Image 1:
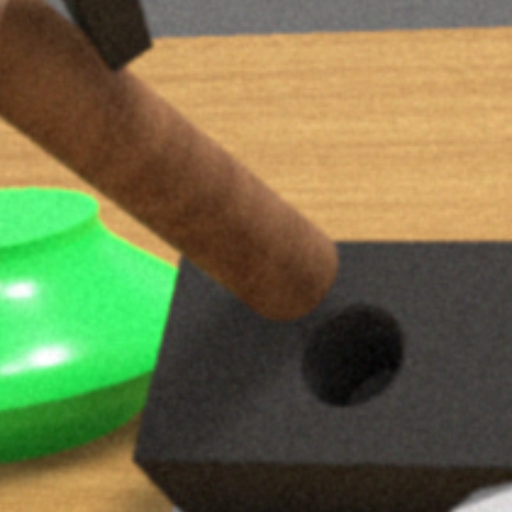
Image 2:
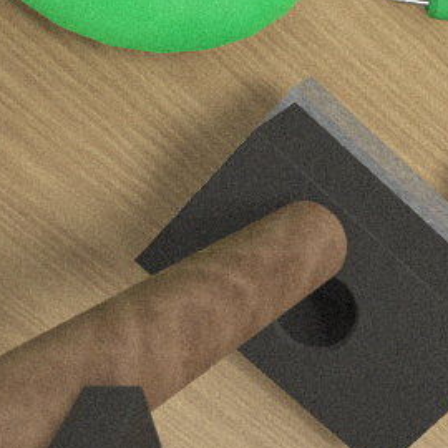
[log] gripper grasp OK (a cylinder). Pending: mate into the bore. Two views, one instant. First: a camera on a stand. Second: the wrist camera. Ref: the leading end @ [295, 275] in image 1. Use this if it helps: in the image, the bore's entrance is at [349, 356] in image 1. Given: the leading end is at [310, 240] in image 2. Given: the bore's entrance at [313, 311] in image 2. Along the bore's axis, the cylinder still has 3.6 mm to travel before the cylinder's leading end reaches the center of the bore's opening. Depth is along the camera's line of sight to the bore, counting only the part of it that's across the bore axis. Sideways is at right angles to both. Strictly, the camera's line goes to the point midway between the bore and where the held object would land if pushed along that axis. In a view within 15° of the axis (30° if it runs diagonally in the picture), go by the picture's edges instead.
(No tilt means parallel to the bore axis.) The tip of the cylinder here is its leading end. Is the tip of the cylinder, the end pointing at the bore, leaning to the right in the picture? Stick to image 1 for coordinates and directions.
Yes
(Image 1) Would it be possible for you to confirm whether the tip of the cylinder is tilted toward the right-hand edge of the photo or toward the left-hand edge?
It is tilted toward the right-hand edge.
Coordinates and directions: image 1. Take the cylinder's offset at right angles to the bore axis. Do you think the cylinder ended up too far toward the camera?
No
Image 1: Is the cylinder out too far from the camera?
Yes
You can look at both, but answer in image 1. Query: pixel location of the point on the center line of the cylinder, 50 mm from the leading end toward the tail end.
[151, 161]
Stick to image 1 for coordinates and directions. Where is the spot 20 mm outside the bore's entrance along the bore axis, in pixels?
[314, 307]
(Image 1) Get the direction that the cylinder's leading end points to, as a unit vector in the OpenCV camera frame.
[0.40, 0.42, 0.81]
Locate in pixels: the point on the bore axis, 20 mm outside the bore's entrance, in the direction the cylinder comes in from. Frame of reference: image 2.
[285, 353]
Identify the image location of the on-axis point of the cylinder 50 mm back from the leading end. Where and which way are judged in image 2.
[174, 326]
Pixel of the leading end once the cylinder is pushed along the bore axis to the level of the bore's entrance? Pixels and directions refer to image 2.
[314, 234]
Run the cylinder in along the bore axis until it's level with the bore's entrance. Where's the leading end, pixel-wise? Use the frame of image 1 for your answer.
[301, 284]
